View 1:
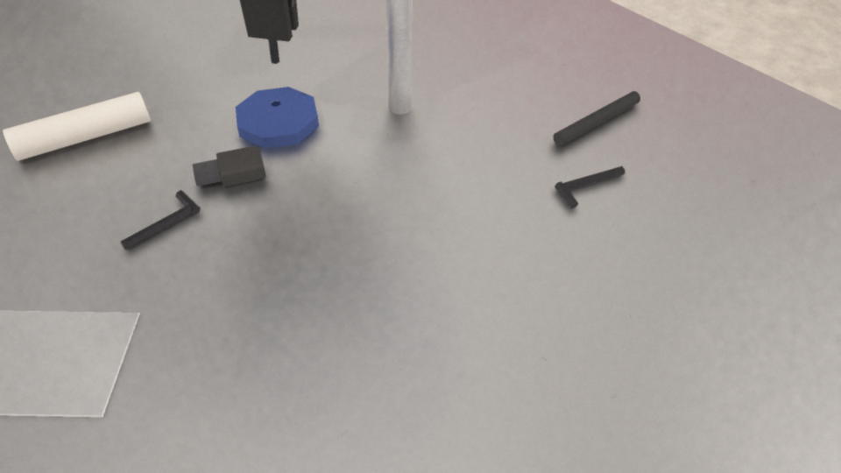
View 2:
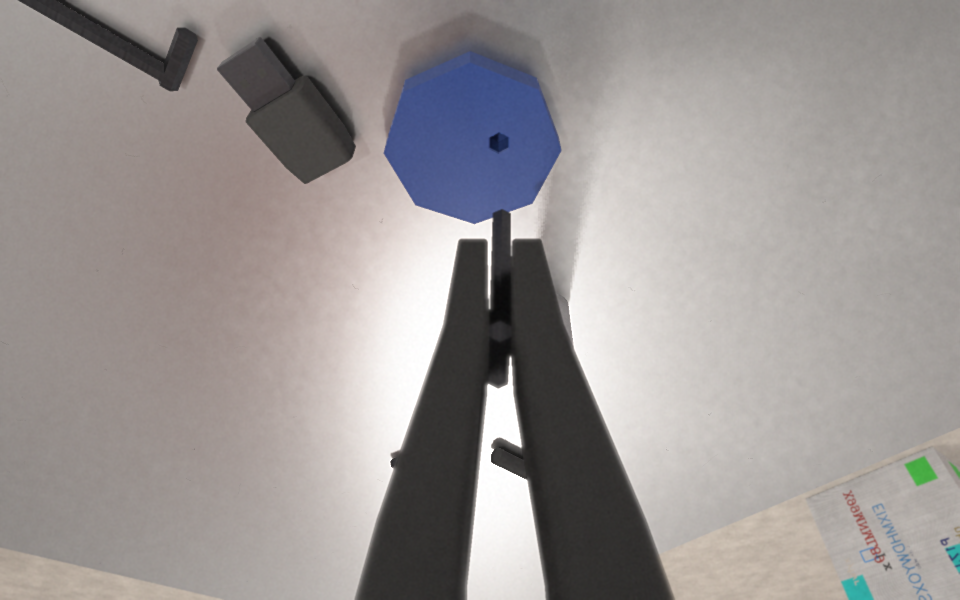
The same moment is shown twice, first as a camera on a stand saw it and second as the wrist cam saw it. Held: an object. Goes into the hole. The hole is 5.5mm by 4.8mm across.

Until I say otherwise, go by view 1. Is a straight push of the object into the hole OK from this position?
No. Tilt the object's rear end 2° left and 3° to the far side, pivoting on its leading end. Shift the object 3 mm left and 1 mm to the far side. Then guide it straight in.
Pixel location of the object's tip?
[275, 61]
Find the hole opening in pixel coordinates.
[275, 103]
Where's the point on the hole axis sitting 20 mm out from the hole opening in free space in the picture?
[270, 71]
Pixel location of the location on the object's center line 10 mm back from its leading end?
[273, 44]
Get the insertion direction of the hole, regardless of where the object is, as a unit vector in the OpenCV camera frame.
[-0.01, 0.68, 0.74]
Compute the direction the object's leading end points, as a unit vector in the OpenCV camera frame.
[-0.06, 0.64, 0.76]
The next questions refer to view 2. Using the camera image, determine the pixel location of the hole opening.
[498, 143]
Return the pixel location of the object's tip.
[501, 216]
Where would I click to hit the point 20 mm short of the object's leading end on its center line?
[500, 280]
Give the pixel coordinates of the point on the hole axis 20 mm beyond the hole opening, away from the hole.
[501, 187]
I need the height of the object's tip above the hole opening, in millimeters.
26
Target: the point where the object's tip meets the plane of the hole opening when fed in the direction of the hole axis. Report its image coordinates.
[499, 156]
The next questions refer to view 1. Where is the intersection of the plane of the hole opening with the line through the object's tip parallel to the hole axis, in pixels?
[282, 104]
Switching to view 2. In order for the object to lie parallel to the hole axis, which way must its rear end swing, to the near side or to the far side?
near side
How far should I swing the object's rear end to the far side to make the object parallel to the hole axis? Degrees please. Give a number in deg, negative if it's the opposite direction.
-3
